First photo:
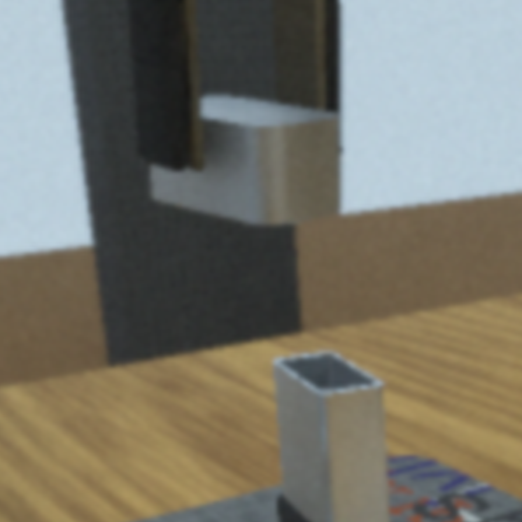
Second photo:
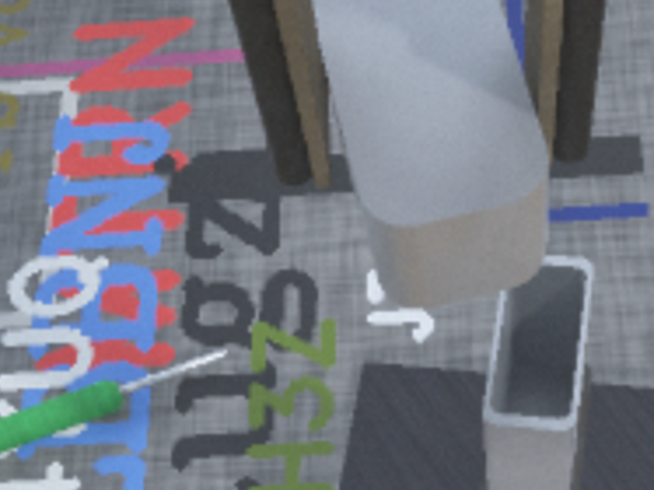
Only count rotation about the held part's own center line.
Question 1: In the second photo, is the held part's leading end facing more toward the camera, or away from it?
away
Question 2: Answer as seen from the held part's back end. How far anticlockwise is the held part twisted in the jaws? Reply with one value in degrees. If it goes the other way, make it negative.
10
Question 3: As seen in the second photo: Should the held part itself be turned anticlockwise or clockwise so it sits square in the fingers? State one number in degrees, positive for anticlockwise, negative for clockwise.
-10
